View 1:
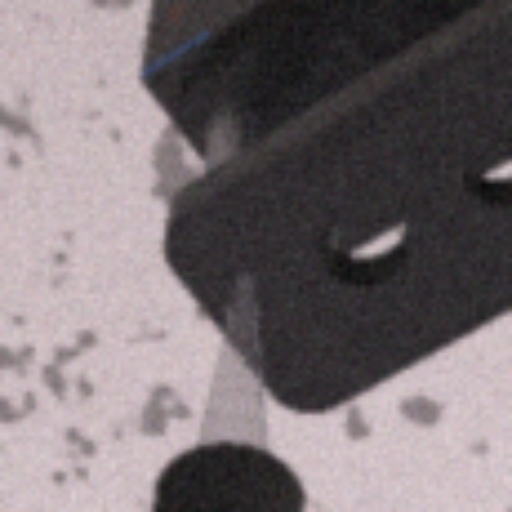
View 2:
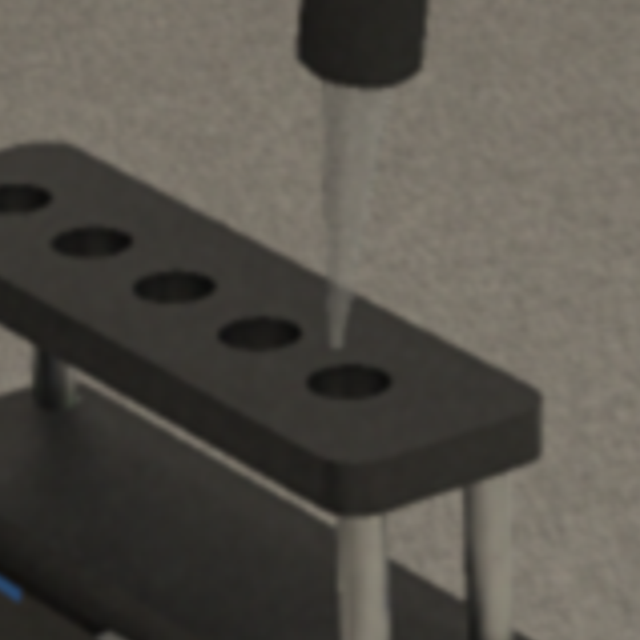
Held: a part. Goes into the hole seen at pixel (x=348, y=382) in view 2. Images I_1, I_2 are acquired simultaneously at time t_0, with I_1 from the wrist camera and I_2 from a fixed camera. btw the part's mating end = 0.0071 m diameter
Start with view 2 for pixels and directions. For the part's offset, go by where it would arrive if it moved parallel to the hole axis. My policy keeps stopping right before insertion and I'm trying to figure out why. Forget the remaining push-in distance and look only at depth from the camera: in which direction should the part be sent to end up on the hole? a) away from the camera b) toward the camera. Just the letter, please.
a

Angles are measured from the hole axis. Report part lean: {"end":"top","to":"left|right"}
{"end":"top","to":"right"}

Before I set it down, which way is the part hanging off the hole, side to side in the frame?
Left
